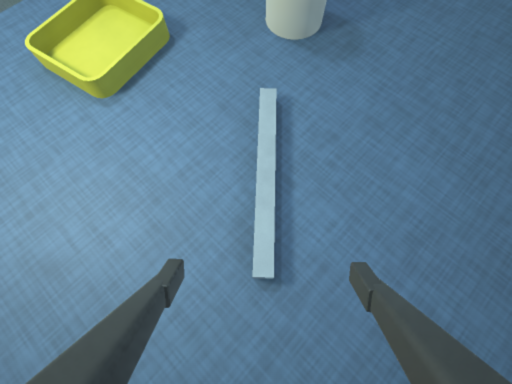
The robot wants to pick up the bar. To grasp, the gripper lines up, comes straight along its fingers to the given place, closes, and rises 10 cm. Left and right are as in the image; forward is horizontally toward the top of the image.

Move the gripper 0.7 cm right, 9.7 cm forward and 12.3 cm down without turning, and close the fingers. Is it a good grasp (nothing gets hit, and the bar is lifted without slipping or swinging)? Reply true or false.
true

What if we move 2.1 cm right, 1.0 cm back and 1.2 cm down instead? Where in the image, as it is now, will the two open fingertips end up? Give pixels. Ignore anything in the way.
[223, 289] and [380, 292]

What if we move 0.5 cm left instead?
[174, 268] and [339, 271]
